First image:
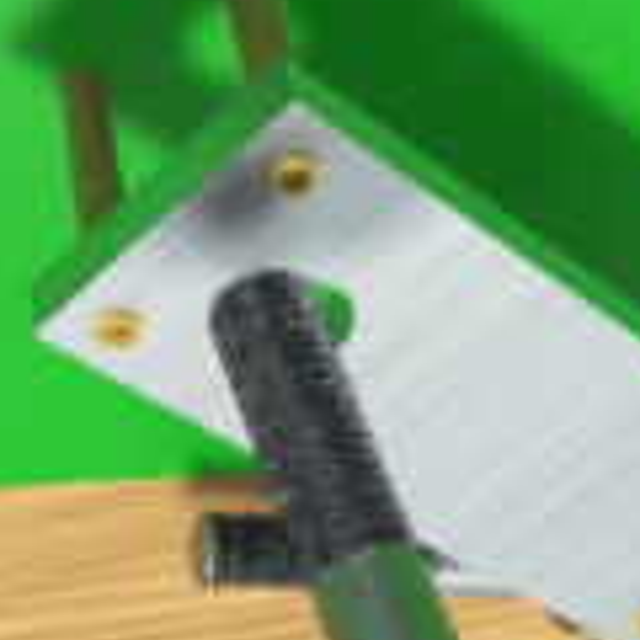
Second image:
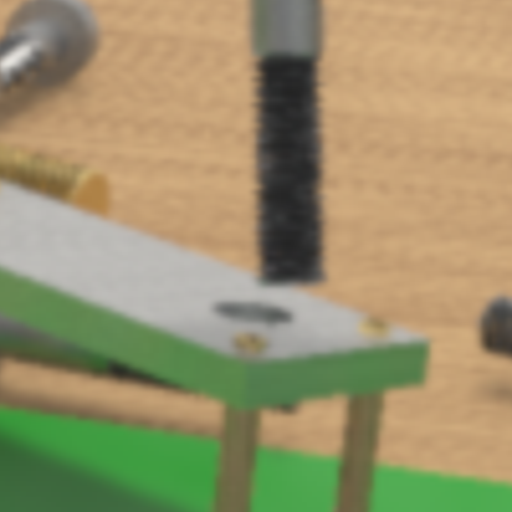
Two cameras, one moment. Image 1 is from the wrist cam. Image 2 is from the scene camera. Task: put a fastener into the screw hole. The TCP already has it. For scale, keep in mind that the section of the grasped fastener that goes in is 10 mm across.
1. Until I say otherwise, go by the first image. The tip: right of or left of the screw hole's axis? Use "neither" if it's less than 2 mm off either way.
Left
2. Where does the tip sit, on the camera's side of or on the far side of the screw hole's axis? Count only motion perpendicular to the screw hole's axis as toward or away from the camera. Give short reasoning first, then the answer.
The first image: tip at (258, 303), screw hole at (296, 325)
The second image: tip at (291, 282), screw hole at (253, 312)
Let g be the gap along the axis, d the offset away from the first image's camera, and s the offset to the right in the first image
s ≈ -2.8 mm
In the first image it looks -2.6 mm out along the axis: 0.72 g + 0.69 d + 0.01 s = -2.6
In the second image it looks 4.4 mm out along the axis: 0.97 g + 0.23 d - 0.04 s = 4.4
Solving: g = 7.0 mm, d = -11.1 mm
=> Camera's side
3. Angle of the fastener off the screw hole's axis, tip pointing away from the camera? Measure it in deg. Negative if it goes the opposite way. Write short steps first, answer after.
If it were straight, the fastener would be seen about 45° from end-on
It's seen about 52° from end-on
Its tail end leans 52 - 45 = 7° away from the camera, so its tip points towards the camera
=> -7
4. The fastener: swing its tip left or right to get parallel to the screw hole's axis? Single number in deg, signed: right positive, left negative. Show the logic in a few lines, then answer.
Tip at (258, 303)
30 mm back along its center line: (370, 583)
If it were straight, that would be at (320, 571)
The difference has a component of 45.0 px right
At about 12.79 px/mm, that's 45.0 / 12.79 = 3.5 mm
Its tail end leans asin(3.5 / 30) = 7° that way, so its tip points left
=> +7
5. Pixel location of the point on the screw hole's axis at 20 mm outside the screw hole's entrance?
(335, 486)
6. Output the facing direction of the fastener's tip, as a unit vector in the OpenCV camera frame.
[-0.36, -0.71, 0.61]
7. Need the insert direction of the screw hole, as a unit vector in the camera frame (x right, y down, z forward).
[-0.24, -0.66, 0.71]
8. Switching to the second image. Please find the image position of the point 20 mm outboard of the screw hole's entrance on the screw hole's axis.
(270, 164)
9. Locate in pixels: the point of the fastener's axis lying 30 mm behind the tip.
(287, 48)
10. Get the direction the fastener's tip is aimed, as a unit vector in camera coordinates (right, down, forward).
[0.02, 0.94, 0.33]
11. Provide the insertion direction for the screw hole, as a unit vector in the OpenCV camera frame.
[-0.11, 0.90, 0.42]
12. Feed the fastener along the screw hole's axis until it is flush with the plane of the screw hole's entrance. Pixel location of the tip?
(284, 335)
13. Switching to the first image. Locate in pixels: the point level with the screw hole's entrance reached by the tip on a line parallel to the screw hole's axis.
(246, 249)
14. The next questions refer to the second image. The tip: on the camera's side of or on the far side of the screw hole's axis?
Camera's side
